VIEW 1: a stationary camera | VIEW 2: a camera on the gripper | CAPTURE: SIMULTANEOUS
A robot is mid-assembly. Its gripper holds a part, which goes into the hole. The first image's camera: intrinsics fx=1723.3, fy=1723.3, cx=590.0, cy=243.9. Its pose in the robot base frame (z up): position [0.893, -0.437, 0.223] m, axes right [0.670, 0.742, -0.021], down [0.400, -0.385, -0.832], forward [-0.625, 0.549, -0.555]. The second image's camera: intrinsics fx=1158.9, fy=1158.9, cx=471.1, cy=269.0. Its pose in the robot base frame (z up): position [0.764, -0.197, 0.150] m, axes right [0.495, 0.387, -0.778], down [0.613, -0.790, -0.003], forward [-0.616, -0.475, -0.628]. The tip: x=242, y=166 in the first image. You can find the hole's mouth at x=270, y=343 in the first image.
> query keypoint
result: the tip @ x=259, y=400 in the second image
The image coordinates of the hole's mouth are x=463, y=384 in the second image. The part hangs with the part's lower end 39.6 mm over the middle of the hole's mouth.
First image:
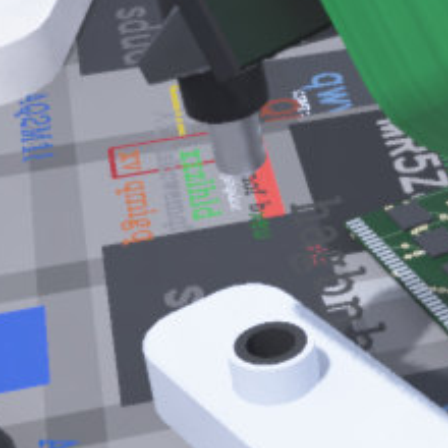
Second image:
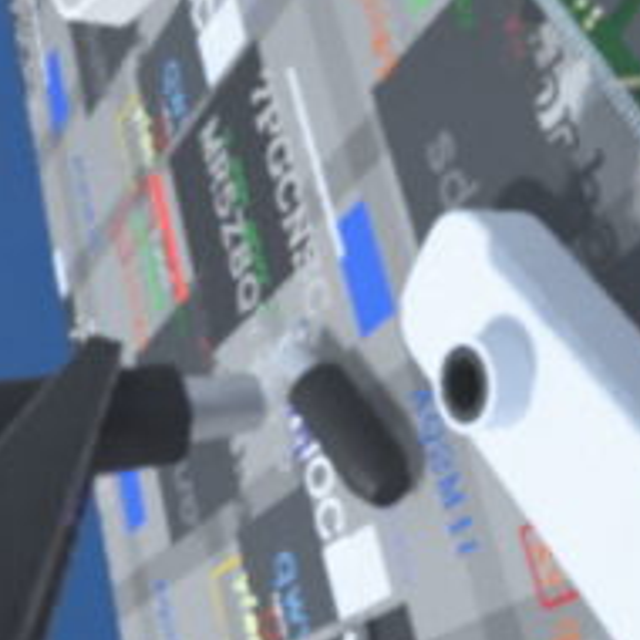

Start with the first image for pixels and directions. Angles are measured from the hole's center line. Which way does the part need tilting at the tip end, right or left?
Left
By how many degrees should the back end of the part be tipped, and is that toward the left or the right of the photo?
4°, toward the right.
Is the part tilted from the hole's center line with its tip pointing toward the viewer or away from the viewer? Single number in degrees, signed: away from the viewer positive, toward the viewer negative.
+2
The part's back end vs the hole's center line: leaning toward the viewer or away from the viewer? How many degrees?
Toward, 2°
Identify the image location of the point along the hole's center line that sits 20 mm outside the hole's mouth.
x=257, y=257
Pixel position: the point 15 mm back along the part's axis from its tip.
x=226, y=95
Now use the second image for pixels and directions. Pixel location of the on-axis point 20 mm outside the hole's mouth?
x=367, y=391
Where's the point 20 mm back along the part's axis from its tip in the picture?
x=130, y=417
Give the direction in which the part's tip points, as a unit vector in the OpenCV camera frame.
[0.80, -0.06, 0.59]
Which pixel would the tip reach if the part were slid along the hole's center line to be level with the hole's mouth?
x=463, y=384
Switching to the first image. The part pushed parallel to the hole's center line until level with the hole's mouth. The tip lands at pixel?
x=270, y=343
